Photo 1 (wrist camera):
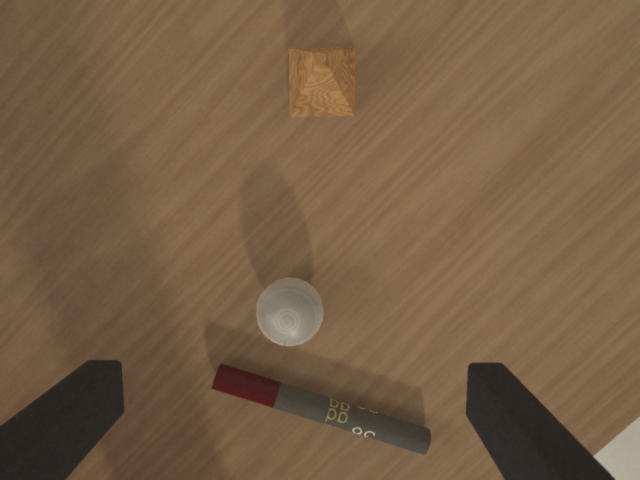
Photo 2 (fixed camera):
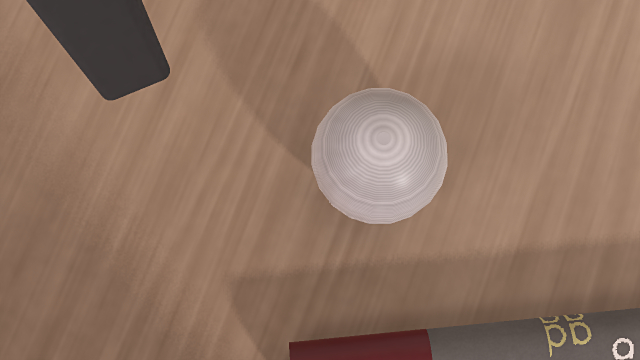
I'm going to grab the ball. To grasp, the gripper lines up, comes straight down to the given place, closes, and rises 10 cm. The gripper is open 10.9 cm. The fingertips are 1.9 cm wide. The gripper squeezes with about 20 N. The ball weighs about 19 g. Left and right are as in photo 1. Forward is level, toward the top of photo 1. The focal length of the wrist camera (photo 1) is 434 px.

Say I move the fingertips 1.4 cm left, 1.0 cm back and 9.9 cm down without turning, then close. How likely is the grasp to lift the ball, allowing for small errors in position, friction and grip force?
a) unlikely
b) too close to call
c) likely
a
